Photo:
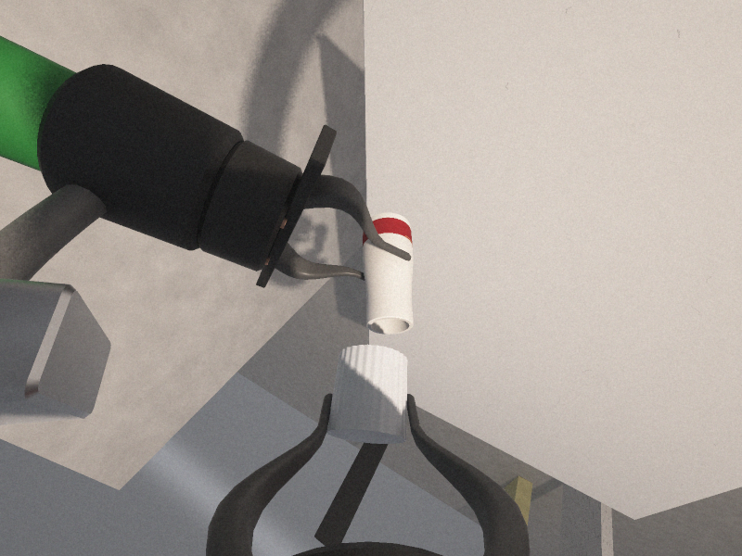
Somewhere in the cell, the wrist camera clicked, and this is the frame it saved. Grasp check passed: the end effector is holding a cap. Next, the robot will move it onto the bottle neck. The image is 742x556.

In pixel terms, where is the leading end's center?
[373, 358]

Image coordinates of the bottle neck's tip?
[390, 326]

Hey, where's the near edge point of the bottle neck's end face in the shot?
[390, 317]

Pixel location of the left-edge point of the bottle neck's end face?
[367, 326]

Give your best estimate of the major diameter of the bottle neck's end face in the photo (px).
45 px

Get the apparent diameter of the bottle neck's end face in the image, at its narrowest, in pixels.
17 px

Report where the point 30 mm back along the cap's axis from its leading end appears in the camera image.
[366, 432]

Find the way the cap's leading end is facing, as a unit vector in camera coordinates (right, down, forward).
[0.09, -0.80, 0.60]

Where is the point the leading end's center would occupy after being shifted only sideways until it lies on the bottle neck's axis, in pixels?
[391, 367]

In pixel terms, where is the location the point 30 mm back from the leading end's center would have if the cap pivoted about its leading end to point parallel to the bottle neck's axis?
[373, 433]

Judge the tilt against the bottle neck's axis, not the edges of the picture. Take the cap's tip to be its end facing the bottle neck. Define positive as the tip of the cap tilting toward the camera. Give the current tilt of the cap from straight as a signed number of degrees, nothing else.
-6

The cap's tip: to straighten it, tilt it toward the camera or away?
Toward, by 6°.

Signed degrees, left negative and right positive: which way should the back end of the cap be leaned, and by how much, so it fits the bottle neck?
+5°

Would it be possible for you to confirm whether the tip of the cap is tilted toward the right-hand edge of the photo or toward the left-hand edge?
It is tilted toward the right-hand edge.

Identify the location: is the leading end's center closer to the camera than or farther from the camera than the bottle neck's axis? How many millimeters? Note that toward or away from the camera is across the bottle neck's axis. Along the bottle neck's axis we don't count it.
Closer, 15 mm
